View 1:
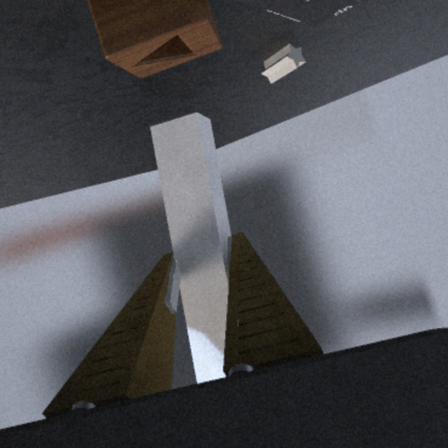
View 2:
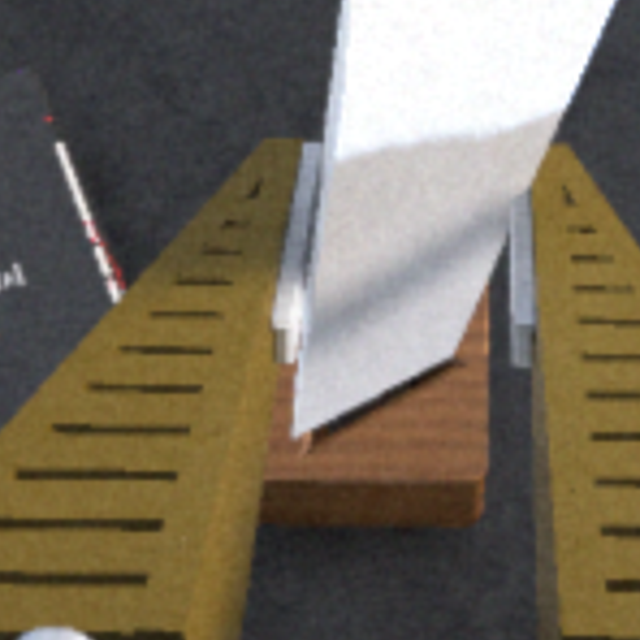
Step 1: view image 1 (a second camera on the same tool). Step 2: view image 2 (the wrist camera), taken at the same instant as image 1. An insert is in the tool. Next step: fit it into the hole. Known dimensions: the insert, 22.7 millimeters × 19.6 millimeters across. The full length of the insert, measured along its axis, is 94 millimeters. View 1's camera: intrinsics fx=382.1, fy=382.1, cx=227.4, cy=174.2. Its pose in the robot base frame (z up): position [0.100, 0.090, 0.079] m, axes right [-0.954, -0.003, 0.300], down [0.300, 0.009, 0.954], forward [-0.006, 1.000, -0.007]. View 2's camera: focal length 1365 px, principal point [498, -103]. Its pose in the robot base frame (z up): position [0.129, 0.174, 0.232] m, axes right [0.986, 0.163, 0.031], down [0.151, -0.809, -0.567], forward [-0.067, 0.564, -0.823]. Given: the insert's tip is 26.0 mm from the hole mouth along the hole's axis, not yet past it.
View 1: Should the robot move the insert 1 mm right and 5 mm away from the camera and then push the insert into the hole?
No. Swing the insert's rear end 7° right and 2° towards the camera, pivoting on its tip. Then make that move, and slide it straight in.

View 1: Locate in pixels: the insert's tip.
[185, 119]

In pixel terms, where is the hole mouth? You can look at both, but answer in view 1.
[169, 52]

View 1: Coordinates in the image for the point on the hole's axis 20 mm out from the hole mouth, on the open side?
[185, 105]

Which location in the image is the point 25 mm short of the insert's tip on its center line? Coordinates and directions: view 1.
[198, 190]

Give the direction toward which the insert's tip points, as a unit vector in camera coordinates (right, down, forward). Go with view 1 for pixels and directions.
[-0.18, -0.98, -0.02]

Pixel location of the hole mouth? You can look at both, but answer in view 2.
[362, 362]

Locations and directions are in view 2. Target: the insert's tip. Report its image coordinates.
[351, 348]

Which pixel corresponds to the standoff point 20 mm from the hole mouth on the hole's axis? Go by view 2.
[354, 319]

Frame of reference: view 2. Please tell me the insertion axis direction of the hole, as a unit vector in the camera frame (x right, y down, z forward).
[-0.03, 0.57, 0.82]

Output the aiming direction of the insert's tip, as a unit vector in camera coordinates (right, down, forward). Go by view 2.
[-0.16, 0.57, 0.81]

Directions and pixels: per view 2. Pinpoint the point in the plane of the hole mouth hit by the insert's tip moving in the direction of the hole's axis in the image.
[362, 402]

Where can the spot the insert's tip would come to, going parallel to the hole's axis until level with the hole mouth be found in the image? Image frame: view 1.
[163, 48]
